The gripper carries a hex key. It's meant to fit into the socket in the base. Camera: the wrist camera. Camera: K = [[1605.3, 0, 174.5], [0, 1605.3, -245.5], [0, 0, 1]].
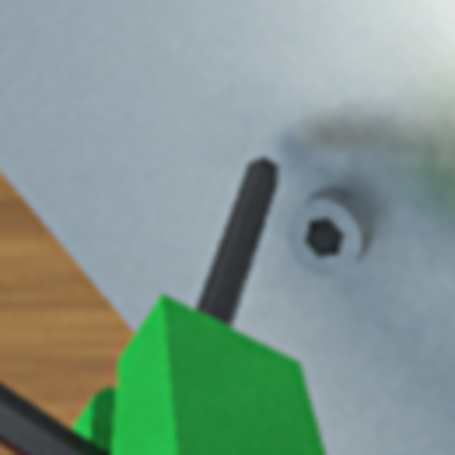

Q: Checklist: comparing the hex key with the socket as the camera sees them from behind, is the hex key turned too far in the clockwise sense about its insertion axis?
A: No

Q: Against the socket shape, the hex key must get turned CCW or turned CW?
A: CW

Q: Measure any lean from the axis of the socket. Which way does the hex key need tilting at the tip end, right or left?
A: Right

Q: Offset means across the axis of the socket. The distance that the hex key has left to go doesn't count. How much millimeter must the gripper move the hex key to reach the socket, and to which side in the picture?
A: 4.6 mm to the right

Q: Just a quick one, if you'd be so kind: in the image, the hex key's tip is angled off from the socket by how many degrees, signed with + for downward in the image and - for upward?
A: -12°

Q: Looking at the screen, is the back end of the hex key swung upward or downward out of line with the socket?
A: downward

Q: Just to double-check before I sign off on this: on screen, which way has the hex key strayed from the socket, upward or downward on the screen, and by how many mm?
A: Upward, 6.7 mm
